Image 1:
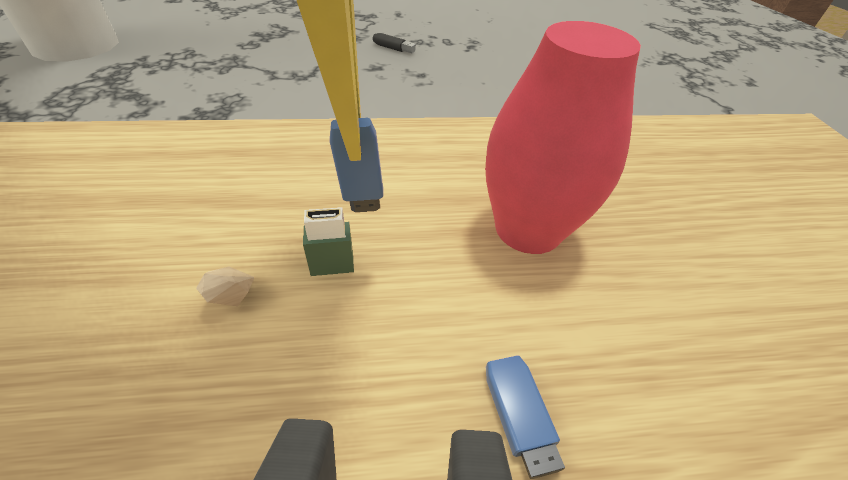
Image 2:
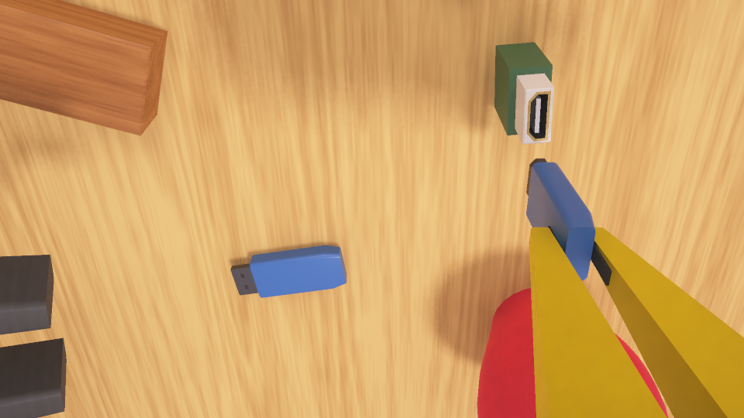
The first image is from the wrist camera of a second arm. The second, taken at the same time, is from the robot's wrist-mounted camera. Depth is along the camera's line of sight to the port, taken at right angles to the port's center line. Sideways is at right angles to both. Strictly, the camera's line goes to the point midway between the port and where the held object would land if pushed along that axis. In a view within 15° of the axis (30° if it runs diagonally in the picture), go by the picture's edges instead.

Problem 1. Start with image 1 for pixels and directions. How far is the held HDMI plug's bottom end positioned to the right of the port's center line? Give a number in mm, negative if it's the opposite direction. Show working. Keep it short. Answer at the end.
Tip at [365, 209], port at [323, 214]
Gap along the axis ≈ 1.9 mm
Pushed straight in, it lands at [366, 211]
Its miss has a component of 42.5 px right
Scale that way ≈ 2.11 px/mm
Offset = 42.5 / 2.11 = 20.1 mm
Answer: 20.1
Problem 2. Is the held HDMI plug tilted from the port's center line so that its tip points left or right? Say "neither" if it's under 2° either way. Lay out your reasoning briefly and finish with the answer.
Tip at [365, 209]
20 mm back along its center line: [360, 176]
If it were straight, that would be at [363, 176]
The difference has a component of 3.3 px left
At about 2.26 px/mm, that's 3.3 / 2.26 = 1.5 mm
Its tail end leans asin(1.5 / 20) = 4° that way, so its tip points right
Answer: right
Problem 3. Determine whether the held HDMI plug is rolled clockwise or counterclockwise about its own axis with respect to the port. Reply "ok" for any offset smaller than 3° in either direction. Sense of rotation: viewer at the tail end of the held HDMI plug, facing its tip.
clockwise
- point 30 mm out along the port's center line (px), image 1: [314, 163]
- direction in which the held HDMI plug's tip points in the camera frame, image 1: [0.02, 0.68, 0.74]
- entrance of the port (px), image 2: [538, 117]
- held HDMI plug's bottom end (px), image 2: [534, 178]
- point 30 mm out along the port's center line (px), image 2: [564, 161]
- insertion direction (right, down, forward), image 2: [0.00, -0.52, 0.85]
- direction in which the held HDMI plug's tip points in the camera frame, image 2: [0.00, -0.45, 0.89]
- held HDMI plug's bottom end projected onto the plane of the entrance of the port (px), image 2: [533, 175]
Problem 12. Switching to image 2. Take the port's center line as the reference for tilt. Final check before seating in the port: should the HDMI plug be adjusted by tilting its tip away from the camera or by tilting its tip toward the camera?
It should be adjusted by tilting its tip 4° toward the camera.
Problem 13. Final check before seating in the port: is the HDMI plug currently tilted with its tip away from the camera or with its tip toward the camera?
It is tilted with its tip 4° away from the camera.
